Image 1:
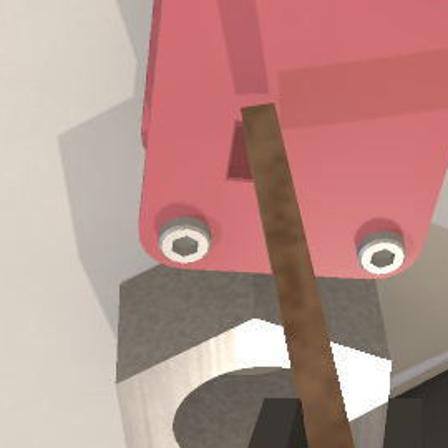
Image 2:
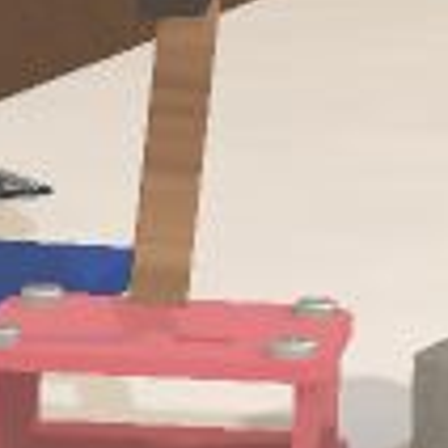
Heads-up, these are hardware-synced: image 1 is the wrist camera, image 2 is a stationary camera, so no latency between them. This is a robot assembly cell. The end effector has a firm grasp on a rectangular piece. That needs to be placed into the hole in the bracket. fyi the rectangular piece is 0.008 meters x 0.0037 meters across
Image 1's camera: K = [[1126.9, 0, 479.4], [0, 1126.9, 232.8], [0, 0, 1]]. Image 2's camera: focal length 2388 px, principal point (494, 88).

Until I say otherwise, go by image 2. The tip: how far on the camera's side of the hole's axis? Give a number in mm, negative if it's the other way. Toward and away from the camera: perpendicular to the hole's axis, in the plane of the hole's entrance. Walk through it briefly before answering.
Image 2: tip at (157, 304), hole at (201, 339)
Image 1: tip at (261, 132), hole at (249, 152)
Let g be the gap along the axis, d the offset away from image 2's camera, and s the offset to the right in image 2
s ≈ -6.3 mm
In image 2 it looks 4.8 mm out along the axis: 0.97 g + 0.24 d = 4.8
In image 1 it looks 1.5 mm across the axis (right is positive): 1.0 d - 0.03 s = 1.5
Solving: g = 4.6 mm, d = 1.3 mm
Answer: -1.3
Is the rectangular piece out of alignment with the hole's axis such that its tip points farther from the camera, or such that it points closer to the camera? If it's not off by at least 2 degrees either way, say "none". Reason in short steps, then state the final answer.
If it were straight, the rectangular piece would be seen about 77° from end-on
It's seen about 82° from end-on
Its rear end leans 82 - 77 = 5° farther from the camera, so its tip points closer to the camera
Answer: closer
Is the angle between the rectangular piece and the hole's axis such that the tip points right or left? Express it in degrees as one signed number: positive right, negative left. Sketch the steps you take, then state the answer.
Tip at (157, 304)
30 mm back along its center line: (180, 91)
If it were straight, that would be at (160, 91)
The difference has a component of 19.4 px right
At about 7.28 px/mm, that's 19.4 / 7.28 = 2.7 mm
Its rear end leans asin(2.7 / 30) = 5° that way, so its tip points left
Answer: -5
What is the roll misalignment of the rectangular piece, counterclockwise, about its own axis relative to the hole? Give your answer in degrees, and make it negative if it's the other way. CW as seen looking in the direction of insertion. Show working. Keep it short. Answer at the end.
Across its tip, its midline runs from (128, 302) to (185, 306)
Matched to the hole, that would run from (129, 300) to (185, 307)
So it's rolled about 15° counterclockwise
Answer: 15
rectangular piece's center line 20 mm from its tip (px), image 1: (290, 265)
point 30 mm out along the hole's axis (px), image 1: (266, 339)
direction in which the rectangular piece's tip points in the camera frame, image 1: [-0.27, -0.72, 0.64]
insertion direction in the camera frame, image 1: [-0.20, -0.66, 0.72]
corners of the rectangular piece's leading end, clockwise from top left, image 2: (127, 299), (184, 304), (187, 308), (129, 304)
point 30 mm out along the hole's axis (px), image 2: (205, 126)
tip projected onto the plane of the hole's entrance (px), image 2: (156, 336)
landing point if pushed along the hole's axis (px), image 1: (259, 108)
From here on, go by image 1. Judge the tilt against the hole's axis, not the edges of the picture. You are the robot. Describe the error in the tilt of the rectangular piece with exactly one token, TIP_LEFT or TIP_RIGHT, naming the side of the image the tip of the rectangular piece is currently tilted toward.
TIP_LEFT
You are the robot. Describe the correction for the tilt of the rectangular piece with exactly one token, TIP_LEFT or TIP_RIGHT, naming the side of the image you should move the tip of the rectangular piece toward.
TIP_RIGHT
